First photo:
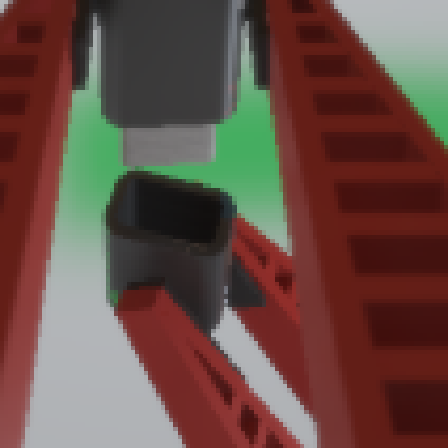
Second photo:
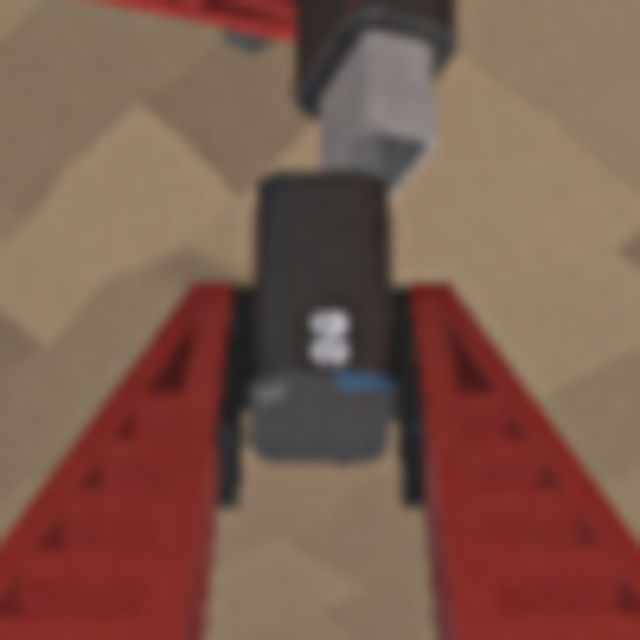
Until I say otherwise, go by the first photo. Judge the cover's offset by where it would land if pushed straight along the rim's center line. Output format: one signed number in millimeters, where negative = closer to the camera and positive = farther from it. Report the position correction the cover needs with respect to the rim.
7

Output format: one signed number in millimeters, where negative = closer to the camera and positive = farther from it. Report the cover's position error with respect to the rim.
-7
